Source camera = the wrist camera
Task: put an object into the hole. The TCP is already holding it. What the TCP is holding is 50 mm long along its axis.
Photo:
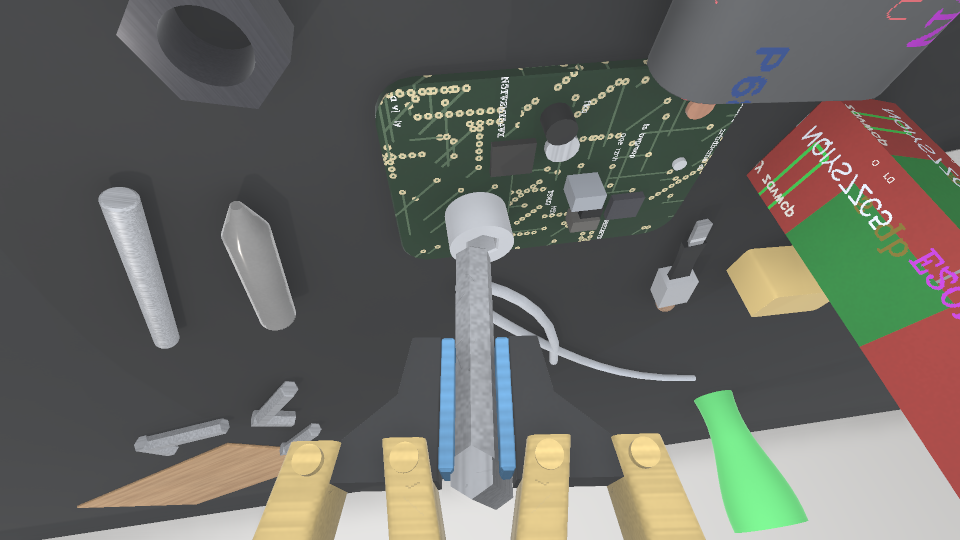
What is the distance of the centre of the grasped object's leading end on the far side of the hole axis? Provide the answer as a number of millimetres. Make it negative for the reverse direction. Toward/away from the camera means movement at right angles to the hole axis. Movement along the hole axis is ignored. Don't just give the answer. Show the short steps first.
Leading end at (473, 254), hole at (482, 246)
Gap along the axis ≈ 7.5 mm
Pushed straight in, it lands at (468, 229)
Its miss has a component of 19.4 px towards the camera
Scale that way ≈ 2.39 px/mm
Offset = 19.4 / 2.39 = 8.1 mm
Answer: -8.1
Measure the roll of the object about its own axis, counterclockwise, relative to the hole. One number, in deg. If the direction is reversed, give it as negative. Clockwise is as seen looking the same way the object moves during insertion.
14
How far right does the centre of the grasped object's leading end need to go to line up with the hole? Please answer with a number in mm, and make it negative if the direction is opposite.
2.4
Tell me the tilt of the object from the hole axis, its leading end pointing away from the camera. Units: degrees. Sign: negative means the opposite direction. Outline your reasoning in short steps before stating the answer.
If it were straight, the object would be seen about 56° from end-on
It's seen about 55° from end-on
Its back end leans 56 - 55 = 1° towards the camera, so its leading end points away from the camera
Answer: 1
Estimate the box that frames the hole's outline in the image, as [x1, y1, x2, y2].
[467, 236, 496, 255]
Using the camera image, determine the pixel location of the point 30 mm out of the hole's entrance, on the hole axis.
(504, 357)
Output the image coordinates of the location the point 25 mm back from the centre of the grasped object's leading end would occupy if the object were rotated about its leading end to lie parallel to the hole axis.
(492, 357)
